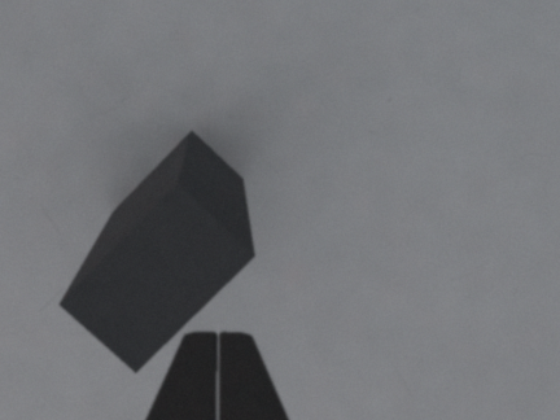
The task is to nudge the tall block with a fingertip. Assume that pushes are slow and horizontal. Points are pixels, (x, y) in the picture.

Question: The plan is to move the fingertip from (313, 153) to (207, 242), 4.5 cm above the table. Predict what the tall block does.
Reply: It slides, and turns clockwise by about 15° (seen from above).
